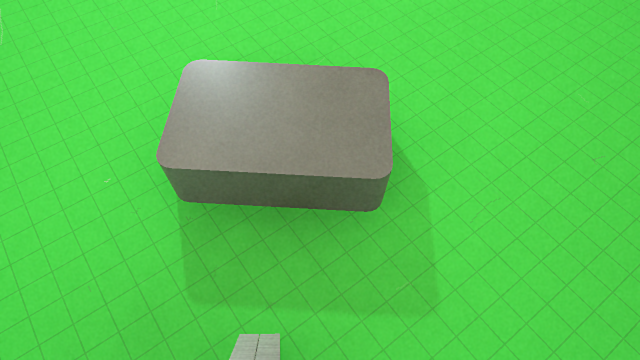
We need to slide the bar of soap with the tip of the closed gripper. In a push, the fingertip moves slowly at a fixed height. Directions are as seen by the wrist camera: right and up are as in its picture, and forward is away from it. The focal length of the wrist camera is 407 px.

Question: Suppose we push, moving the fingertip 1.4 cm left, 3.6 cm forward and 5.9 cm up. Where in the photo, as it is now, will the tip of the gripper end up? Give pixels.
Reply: (238, 160)

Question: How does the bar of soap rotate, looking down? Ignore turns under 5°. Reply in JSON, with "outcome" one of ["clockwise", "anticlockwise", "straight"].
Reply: {"outcome": "clockwise"}
